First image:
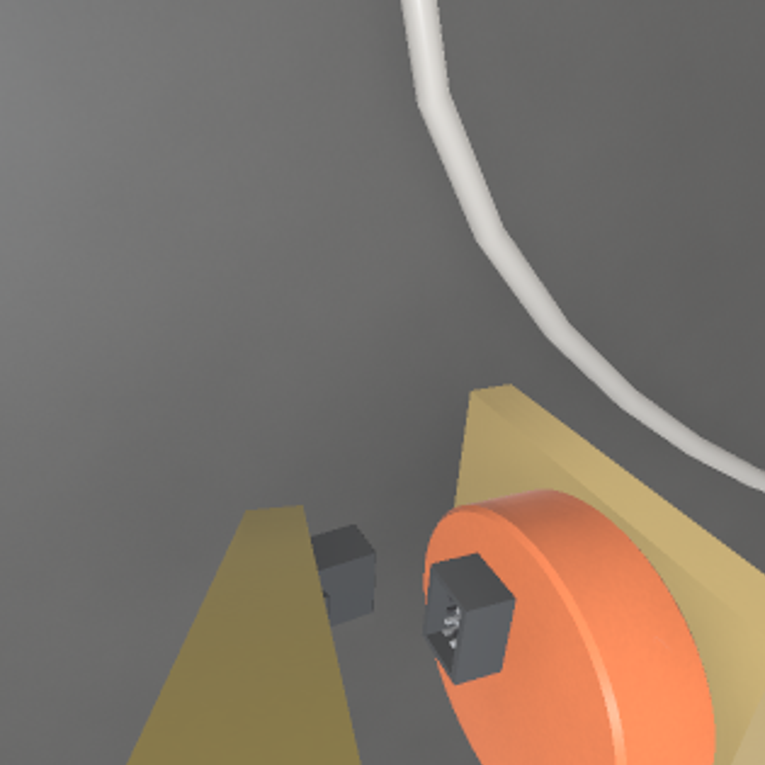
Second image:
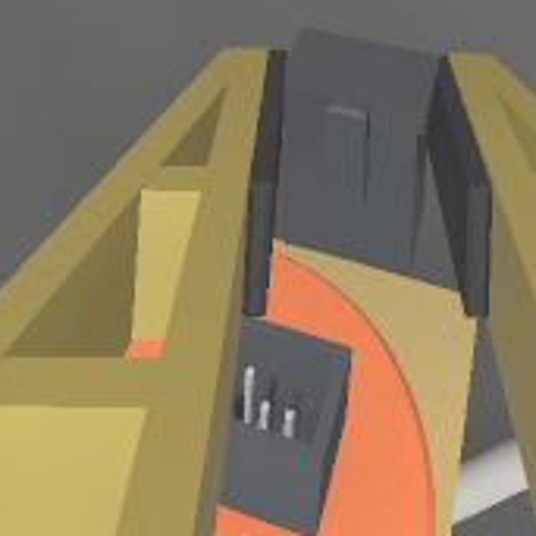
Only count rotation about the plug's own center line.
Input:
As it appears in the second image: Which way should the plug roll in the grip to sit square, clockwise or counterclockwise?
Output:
Counterclockwise
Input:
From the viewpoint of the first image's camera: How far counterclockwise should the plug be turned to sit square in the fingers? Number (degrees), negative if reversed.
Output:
16
